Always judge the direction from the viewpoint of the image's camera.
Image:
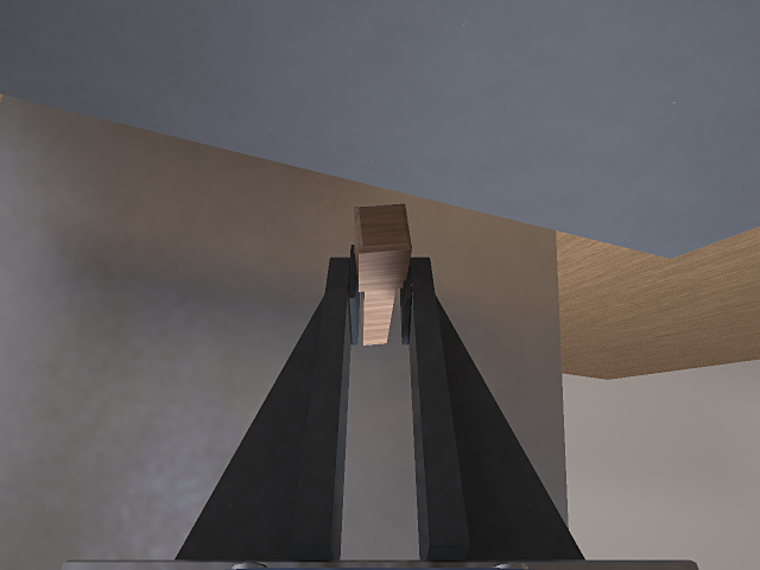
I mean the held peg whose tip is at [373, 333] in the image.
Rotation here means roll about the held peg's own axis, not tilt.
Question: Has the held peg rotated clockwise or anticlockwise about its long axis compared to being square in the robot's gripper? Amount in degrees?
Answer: anticlockwise, 6.4°
